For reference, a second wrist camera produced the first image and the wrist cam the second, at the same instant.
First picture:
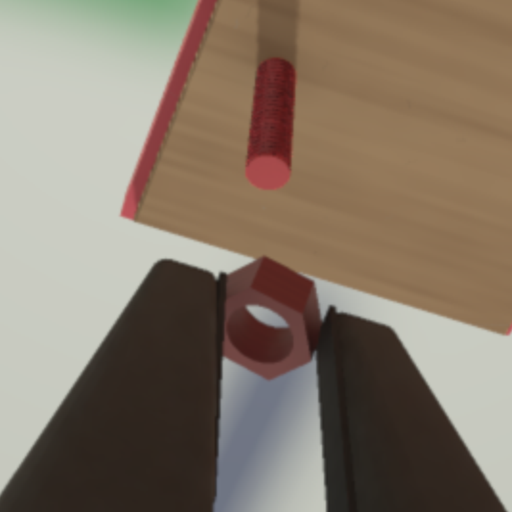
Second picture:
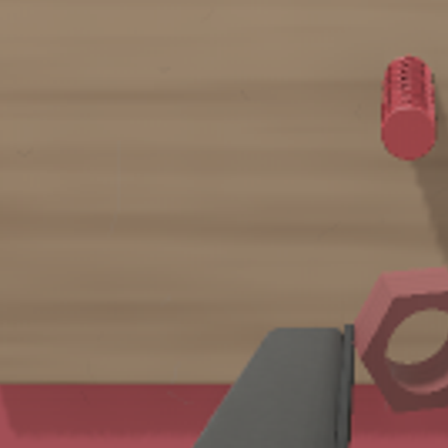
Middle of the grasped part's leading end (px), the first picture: [274, 299]
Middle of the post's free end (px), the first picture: [267, 173]
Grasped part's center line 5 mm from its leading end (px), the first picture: [259, 334]
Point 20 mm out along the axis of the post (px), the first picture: [257, 293]
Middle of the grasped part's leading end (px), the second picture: [412, 323]
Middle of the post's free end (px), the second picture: [408, 133]
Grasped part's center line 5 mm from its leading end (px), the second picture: [427, 350]
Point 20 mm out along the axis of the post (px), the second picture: [408, 201]
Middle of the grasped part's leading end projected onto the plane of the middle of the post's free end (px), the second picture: [411, 205]
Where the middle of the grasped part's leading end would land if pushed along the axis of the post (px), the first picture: [285, 127]
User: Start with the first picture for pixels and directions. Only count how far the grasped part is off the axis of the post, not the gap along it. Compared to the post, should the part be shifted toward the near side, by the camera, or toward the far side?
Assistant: Toward the far side, 7.5 mm.
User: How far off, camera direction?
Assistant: 7.5 mm too close to the camera.
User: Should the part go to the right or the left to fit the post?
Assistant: It should go to the left.
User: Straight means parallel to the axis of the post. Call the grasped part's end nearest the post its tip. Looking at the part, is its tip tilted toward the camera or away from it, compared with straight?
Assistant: away
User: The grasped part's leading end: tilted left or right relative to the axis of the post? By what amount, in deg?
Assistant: Right, 13 degrees
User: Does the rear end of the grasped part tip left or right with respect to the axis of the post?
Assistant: Left
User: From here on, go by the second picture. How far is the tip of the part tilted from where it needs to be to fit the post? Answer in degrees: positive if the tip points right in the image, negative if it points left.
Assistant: -14°
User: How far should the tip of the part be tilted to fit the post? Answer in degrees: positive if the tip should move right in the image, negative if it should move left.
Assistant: +14°
